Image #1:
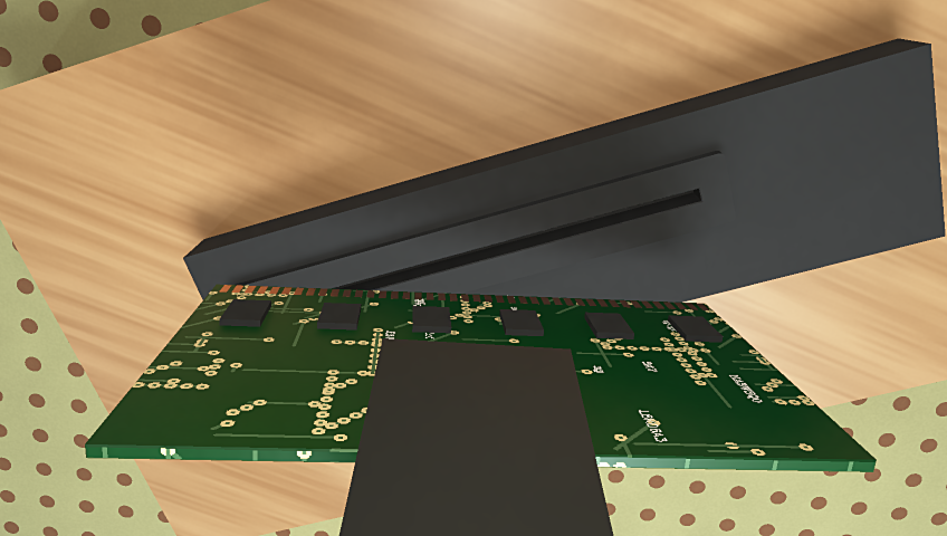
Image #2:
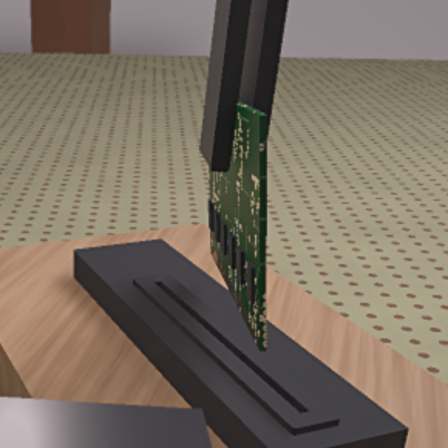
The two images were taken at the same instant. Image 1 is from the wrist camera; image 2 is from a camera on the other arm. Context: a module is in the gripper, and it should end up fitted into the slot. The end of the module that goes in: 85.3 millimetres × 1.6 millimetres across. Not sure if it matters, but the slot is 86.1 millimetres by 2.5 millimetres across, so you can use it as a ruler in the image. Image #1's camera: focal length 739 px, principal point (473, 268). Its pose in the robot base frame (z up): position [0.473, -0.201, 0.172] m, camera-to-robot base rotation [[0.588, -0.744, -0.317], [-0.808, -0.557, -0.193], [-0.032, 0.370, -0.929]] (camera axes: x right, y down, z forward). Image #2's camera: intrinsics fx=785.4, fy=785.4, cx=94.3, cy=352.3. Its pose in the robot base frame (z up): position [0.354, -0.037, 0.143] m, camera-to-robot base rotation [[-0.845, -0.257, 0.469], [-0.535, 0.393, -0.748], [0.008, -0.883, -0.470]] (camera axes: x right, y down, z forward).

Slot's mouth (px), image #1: (474, 256)
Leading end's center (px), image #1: (467, 298)
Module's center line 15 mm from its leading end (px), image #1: (473, 330)
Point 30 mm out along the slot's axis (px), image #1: (468, 326)
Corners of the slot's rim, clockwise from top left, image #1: (269, 305), (692, 190), (695, 203), (274, 316)
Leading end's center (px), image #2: (233, 293)
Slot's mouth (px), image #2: (219, 336)
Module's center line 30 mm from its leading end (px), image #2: (232, 186)
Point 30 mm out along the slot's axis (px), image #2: (228, 236)
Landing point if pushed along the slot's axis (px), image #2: (229, 337)
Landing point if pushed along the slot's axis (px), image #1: (470, 269)
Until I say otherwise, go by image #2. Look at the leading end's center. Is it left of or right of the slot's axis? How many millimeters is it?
Right, 2.8 mm
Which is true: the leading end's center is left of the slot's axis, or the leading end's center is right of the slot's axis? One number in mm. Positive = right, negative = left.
2.8
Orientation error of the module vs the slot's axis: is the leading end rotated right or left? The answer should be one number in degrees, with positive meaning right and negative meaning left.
5.9
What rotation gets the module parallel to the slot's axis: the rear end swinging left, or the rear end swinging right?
Right
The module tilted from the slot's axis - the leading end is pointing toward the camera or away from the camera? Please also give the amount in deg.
Toward, 4.7°
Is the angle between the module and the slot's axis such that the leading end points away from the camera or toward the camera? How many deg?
Toward, 4.7°
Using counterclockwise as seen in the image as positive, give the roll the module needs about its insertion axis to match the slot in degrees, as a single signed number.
20.7
